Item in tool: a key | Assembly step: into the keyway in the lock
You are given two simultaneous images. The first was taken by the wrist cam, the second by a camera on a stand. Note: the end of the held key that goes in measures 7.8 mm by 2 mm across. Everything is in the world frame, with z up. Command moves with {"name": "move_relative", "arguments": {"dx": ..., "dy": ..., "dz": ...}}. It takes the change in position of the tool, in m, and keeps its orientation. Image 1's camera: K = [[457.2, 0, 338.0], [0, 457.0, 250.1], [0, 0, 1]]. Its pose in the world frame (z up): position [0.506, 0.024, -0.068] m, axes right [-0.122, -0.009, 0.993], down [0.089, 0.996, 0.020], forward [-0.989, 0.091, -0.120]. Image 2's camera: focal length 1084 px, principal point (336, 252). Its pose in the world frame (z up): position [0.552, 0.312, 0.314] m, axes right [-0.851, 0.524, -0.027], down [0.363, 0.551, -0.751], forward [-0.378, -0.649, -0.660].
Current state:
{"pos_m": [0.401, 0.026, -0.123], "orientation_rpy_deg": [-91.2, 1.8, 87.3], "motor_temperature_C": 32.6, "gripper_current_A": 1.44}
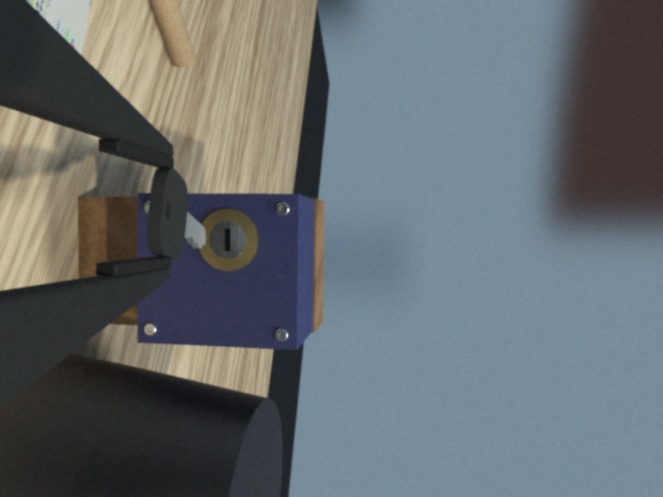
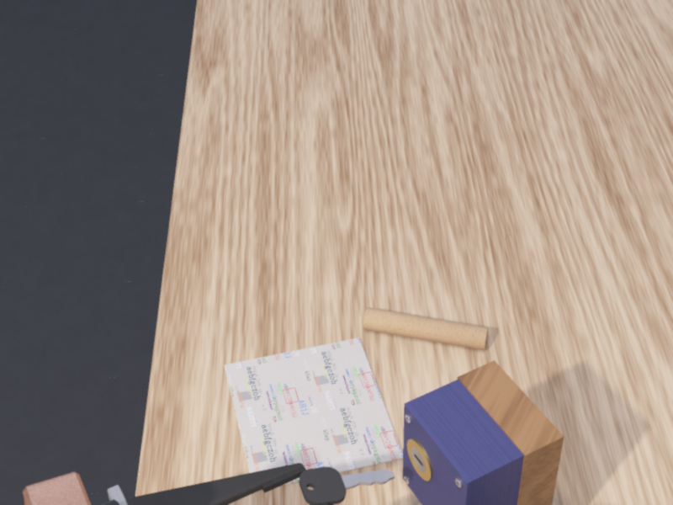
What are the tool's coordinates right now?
[0.401, 0.026, -0.123]

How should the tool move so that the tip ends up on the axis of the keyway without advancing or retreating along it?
{"name": "move_relative", "arguments": {"dx": 0.000, "dy": 0.000, "dz": 0.003}}

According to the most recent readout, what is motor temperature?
32.6 C

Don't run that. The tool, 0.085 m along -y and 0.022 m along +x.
{"name": "move_relative", "arguments": {"dx": 0.022, "dy": -0.085, "dz": 0.000}}
